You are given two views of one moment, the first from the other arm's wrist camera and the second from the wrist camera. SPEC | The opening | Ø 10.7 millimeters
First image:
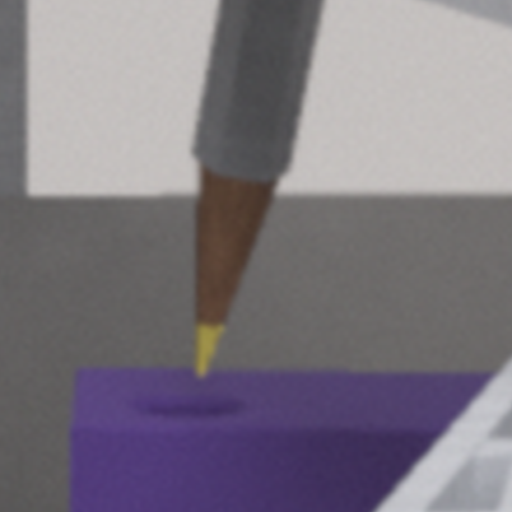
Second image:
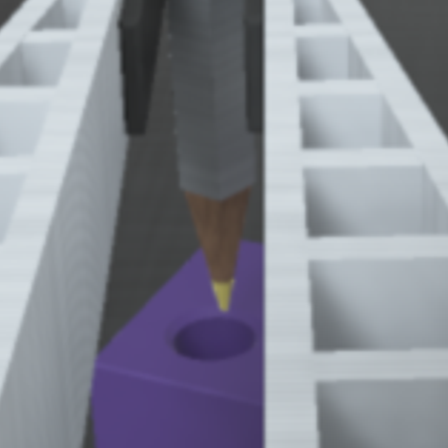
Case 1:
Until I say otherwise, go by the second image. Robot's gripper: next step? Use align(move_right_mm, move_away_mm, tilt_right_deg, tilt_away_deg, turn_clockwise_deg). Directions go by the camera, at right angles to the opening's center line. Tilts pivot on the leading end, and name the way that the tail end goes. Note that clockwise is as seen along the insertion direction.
align(-1.5, -0.2, 0, 17, 0)
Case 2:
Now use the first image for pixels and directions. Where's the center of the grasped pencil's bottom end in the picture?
(199, 372)
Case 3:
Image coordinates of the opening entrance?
(187, 405)
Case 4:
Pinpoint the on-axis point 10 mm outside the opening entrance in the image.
(188, 313)
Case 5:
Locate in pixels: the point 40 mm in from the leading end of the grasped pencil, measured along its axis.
(268, 21)
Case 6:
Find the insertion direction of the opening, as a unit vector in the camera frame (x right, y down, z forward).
[-0.06, 0.98, 0.18]
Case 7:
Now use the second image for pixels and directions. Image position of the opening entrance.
(213, 332)
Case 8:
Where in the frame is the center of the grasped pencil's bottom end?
(224, 307)
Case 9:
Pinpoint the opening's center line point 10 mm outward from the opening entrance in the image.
(209, 264)
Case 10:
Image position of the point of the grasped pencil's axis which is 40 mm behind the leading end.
(211, 70)
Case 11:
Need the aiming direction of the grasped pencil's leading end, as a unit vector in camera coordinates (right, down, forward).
[0.03, 0.80, 0.60]
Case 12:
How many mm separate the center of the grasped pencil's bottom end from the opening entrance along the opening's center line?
3.4 mm
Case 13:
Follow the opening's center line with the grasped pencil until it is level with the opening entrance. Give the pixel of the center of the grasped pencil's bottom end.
(225, 330)
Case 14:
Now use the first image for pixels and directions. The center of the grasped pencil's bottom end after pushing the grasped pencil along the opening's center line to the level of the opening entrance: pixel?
(199, 404)
